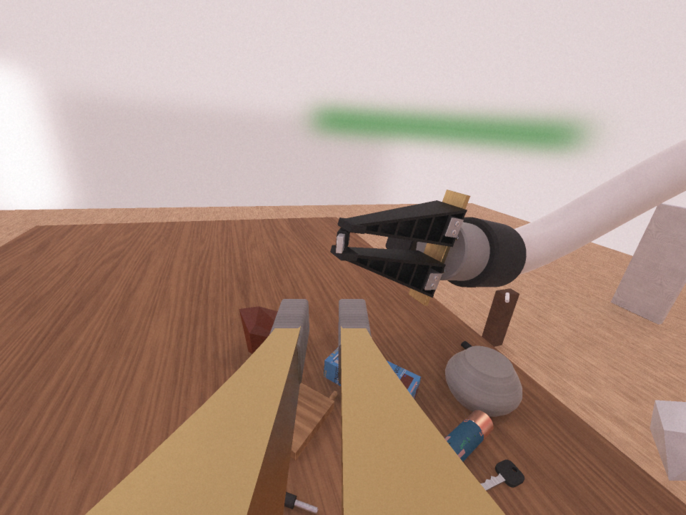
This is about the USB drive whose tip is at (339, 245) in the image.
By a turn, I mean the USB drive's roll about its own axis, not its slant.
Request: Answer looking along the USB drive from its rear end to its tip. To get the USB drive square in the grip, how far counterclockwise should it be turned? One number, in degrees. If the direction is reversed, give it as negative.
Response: 10
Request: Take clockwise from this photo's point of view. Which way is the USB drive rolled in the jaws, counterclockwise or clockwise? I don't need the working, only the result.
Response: Counterclockwise
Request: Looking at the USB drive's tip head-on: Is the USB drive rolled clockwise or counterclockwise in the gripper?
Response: Counterclockwise
